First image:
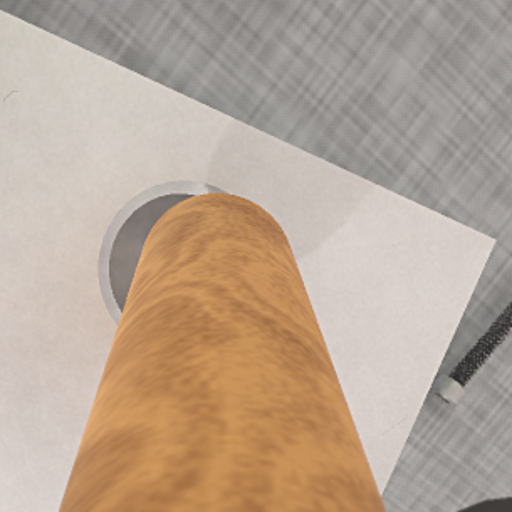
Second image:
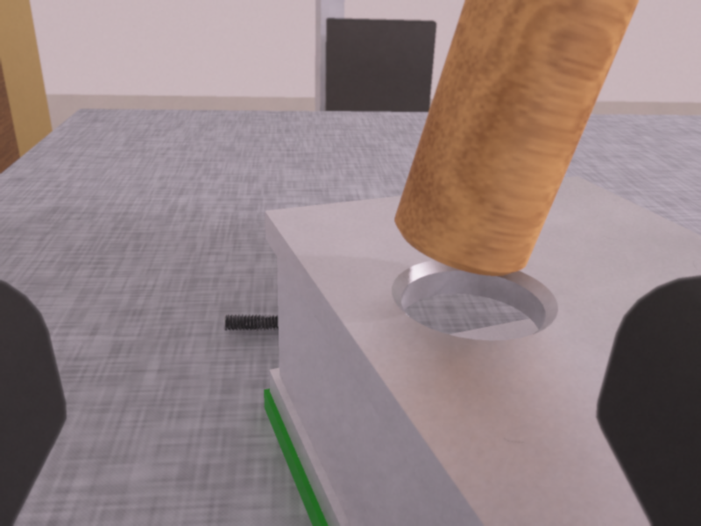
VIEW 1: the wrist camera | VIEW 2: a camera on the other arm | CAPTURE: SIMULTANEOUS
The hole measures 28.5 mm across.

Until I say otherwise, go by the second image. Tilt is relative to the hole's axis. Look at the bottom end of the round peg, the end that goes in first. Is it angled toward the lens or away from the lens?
toward
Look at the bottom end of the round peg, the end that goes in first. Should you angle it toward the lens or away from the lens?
away
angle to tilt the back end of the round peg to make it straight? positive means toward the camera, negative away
+5°
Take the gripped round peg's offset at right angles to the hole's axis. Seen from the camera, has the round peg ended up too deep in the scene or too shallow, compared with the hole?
Too deep
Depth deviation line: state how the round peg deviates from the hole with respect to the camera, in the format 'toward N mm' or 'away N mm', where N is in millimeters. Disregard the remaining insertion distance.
away 1.9 mm
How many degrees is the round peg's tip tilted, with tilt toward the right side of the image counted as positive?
-13°
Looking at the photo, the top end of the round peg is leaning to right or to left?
right
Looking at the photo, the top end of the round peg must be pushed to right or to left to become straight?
left
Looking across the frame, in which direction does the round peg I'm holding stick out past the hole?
To the left.
